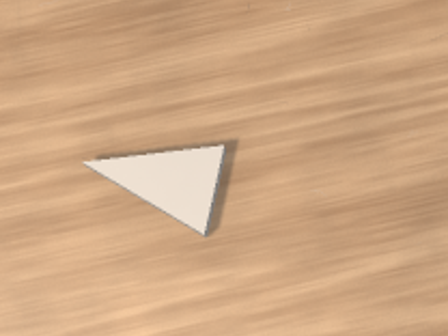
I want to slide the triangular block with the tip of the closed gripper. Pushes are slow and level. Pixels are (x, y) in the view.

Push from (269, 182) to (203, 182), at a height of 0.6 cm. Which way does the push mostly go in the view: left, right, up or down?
left

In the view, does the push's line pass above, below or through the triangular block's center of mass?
Through it

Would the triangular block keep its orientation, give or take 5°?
Yes
